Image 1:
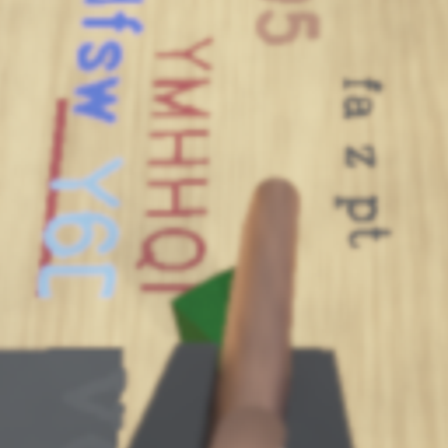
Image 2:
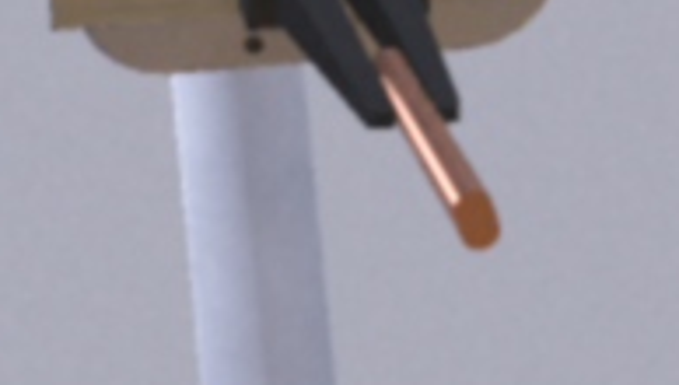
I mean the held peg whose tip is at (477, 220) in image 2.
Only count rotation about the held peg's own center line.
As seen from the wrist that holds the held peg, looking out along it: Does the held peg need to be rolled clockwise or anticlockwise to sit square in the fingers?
Anticlockwise
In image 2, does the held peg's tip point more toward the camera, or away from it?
Toward
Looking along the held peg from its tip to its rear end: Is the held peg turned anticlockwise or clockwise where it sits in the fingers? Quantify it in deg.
16.2 deg anticlockwise
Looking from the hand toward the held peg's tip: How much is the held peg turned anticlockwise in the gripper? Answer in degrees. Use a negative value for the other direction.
-16.2
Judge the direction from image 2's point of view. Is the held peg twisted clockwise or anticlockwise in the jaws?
Anticlockwise
